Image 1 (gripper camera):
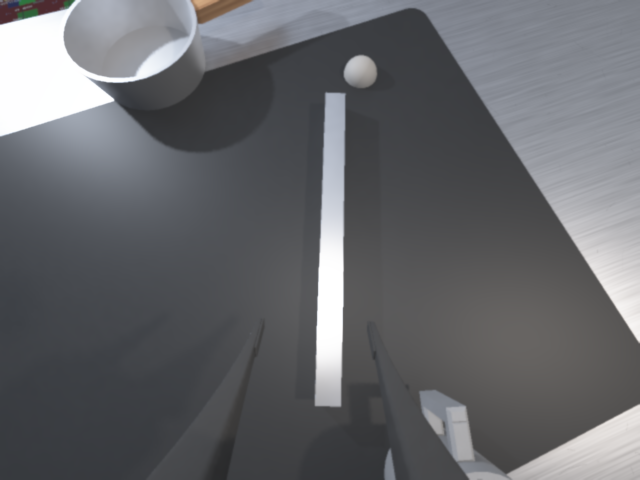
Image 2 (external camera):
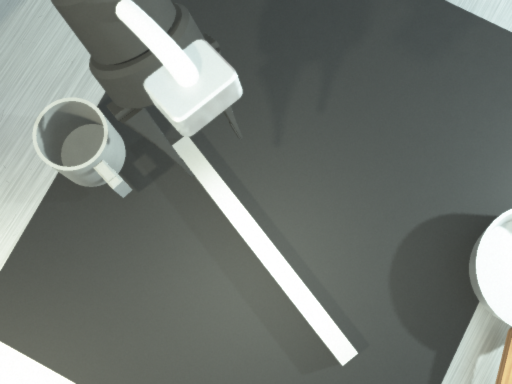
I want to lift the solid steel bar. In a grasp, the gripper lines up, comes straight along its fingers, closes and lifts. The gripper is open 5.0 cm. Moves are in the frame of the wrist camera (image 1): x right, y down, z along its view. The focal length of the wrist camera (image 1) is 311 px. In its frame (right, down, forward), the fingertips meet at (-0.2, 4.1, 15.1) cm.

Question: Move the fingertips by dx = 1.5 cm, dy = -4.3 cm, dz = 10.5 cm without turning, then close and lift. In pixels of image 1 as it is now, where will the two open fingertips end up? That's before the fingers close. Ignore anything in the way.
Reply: (305, 236) and (366, 237)

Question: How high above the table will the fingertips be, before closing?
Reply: 2.4 cm

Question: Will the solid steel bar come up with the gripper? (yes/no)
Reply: no
